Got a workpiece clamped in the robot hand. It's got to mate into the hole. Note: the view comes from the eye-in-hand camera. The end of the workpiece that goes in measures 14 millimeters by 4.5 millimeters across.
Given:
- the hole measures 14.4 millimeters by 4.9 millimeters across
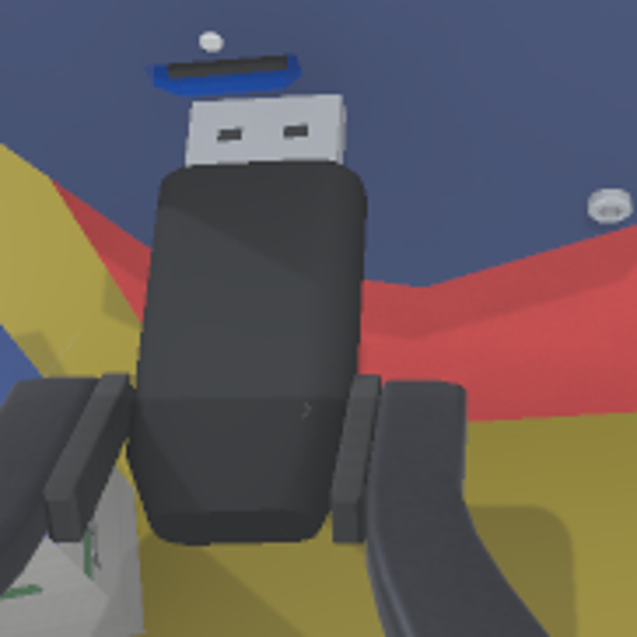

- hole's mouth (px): (226, 76)
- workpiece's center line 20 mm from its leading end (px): (255, 292)
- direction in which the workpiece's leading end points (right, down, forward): [0.00, -0.90, 0.44]
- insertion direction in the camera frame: [-0.03, -0.91, 0.41]
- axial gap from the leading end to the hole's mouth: 3 mm
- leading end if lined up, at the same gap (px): (224, 103)
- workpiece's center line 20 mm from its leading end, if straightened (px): (263, 296)
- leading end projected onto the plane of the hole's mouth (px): (273, 85)
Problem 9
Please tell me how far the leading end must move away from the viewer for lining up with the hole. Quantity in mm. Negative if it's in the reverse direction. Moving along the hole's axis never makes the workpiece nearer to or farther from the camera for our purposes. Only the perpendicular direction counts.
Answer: -1
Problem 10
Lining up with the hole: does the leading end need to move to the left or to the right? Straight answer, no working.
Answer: left
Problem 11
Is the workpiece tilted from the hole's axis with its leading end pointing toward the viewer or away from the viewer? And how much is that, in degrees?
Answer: 2° away
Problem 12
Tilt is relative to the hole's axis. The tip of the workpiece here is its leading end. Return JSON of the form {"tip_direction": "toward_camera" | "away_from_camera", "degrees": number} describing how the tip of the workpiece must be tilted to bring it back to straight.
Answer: {"tip_direction": "toward_camera", "degrees": 2}
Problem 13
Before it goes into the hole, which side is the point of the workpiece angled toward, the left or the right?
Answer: It's angled toward the right.
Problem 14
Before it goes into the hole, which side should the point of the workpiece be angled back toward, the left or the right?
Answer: It should be angled back toward the left.
